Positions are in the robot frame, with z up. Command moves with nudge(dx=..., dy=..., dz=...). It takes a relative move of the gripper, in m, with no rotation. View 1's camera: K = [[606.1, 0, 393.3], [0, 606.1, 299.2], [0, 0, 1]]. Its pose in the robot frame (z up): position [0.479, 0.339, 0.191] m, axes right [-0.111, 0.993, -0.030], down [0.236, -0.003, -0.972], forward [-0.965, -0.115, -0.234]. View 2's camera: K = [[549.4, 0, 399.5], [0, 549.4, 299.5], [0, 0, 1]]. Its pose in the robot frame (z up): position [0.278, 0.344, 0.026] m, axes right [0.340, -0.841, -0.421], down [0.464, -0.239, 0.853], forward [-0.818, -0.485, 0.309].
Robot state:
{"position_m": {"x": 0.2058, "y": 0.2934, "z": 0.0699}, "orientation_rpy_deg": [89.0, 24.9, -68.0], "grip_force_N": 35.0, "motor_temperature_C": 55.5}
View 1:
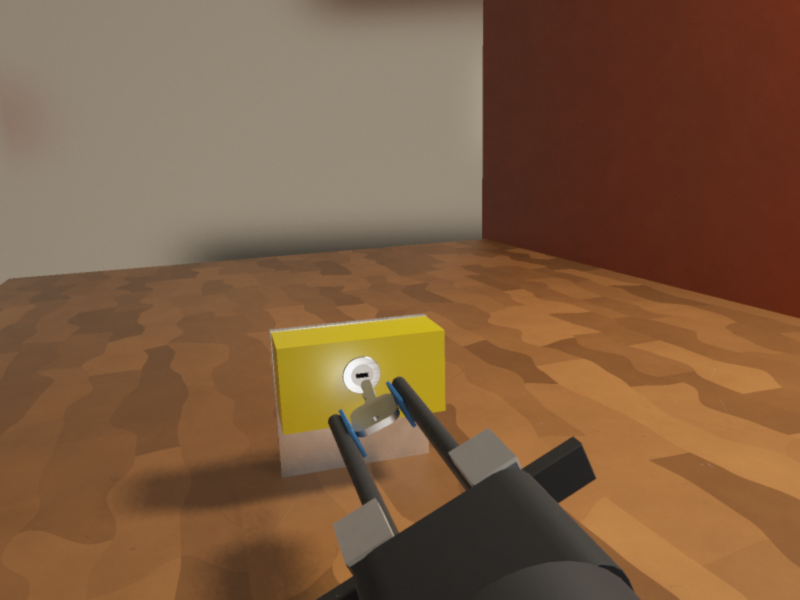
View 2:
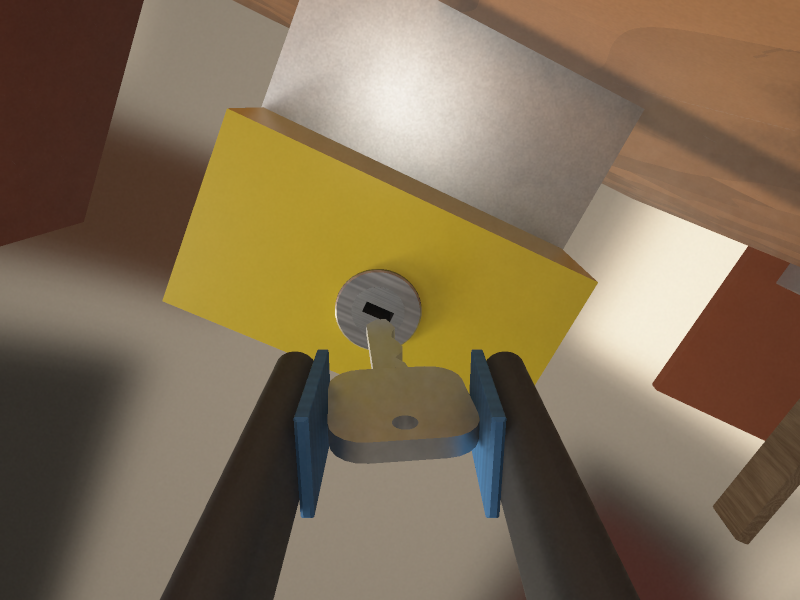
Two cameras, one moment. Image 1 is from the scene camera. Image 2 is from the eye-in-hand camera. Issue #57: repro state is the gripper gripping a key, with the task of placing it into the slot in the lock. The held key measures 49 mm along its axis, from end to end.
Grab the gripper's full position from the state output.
{"x": 0.2058, "y": 0.2934, "z": 0.0699}
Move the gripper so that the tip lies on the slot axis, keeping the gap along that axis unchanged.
nudge(dx=-0.0003, dy=0.0007, dz=0.0008)
